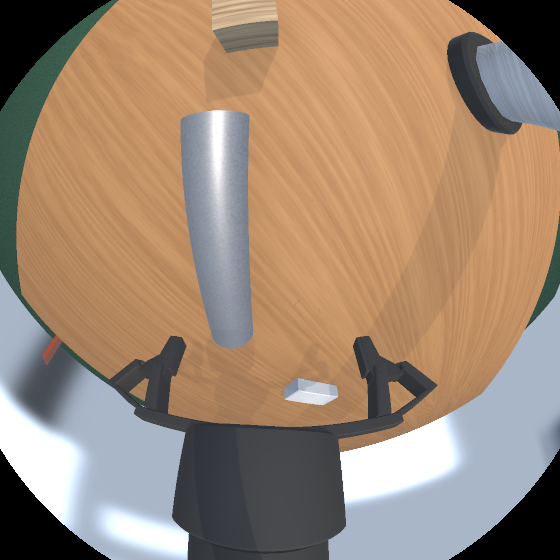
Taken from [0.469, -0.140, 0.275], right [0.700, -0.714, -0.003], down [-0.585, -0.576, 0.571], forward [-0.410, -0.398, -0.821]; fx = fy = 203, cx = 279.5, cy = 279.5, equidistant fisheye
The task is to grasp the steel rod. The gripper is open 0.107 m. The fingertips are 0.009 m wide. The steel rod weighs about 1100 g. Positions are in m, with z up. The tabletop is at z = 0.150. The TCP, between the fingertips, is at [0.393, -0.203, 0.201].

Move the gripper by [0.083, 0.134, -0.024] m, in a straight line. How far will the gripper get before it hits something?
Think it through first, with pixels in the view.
Path of the gripper's tip: [266, 345] to [183, 64]
Height above the table: 0.051 m to 0.027 m
Nothing is in the way.
Answer: All the way
